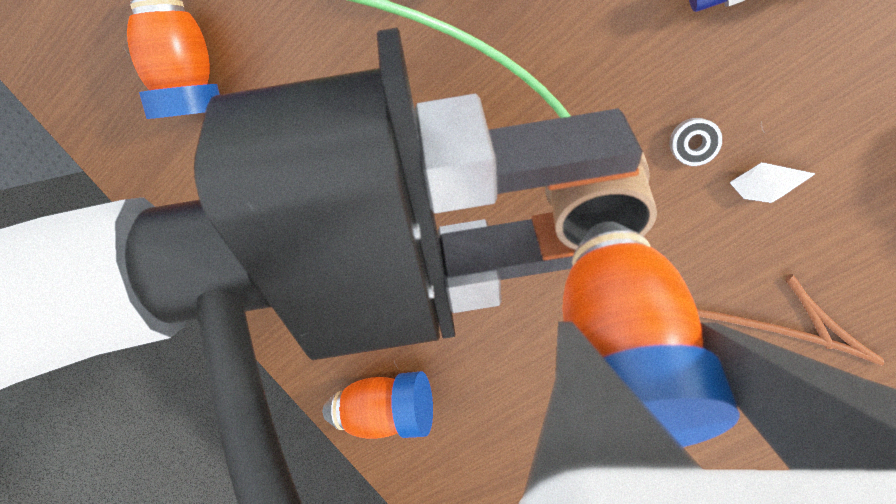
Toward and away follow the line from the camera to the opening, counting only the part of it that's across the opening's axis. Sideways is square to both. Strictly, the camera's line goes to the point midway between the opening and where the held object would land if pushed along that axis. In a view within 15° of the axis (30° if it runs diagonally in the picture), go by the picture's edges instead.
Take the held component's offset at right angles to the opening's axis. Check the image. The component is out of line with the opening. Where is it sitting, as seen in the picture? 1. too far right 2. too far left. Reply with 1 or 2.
2
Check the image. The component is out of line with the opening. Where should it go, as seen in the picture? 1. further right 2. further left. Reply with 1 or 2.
1
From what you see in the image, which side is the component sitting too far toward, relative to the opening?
The left
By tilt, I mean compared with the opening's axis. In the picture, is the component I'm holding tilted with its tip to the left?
Yes
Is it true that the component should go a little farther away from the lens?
No
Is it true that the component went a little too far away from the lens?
Yes
